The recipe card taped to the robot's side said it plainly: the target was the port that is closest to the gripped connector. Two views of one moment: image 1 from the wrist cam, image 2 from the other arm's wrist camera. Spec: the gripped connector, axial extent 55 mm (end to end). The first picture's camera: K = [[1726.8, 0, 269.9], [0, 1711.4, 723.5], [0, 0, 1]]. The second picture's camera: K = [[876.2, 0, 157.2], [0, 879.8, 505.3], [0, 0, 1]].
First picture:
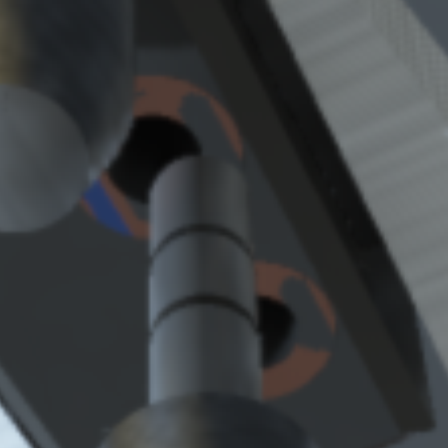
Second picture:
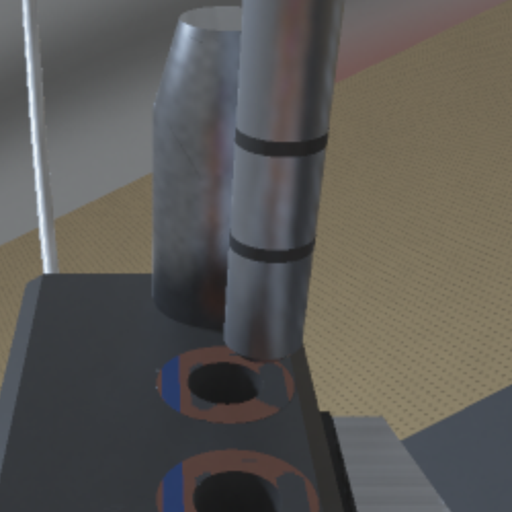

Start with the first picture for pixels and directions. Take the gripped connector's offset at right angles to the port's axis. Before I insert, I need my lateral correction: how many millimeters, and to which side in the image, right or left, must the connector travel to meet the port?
3.0 mm, left
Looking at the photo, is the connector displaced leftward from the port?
No
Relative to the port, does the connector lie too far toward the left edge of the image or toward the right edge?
It lies too far toward the right edge.
